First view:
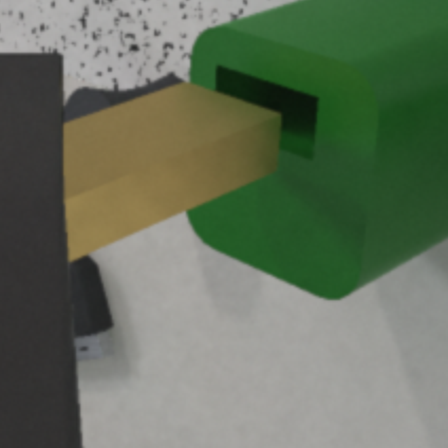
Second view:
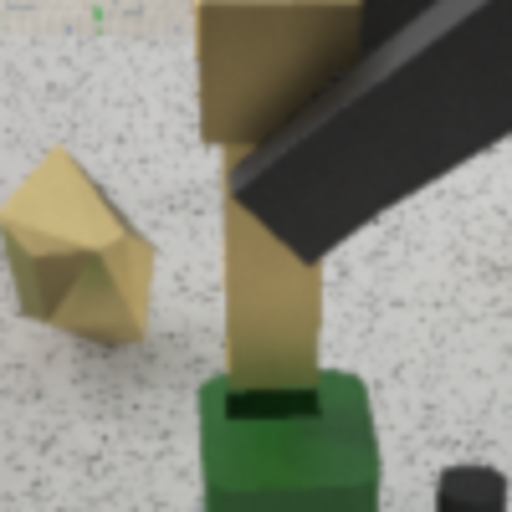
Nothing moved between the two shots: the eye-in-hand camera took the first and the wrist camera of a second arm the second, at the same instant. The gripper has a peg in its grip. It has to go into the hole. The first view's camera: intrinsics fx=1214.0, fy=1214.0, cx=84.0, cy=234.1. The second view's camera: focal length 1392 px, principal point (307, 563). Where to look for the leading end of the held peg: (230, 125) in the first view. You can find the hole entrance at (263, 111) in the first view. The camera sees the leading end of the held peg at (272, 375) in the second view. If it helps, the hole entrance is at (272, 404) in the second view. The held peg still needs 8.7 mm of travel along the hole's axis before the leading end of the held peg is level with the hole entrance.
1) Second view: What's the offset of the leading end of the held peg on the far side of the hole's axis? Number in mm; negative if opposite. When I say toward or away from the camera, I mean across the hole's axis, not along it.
-0.2
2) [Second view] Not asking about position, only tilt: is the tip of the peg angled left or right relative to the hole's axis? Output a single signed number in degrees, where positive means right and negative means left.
0
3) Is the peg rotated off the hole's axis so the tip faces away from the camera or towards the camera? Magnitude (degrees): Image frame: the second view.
0 deg
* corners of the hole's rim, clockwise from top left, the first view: (216, 64), (318, 97), (312, 161), (213, 124)
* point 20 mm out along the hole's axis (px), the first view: (186, 141)
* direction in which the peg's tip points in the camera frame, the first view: [0.73, -0.31, 0.61]
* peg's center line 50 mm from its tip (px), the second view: (272, 181)
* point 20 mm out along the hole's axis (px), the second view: (272, 334)
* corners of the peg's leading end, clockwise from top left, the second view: (225, 364), (315, 360), (319, 386), (227, 389)
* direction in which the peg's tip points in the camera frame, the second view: [-0.02, 0.72, 0.69]
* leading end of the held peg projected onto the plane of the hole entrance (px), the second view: (272, 404)
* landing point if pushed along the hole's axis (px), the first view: (262, 112)
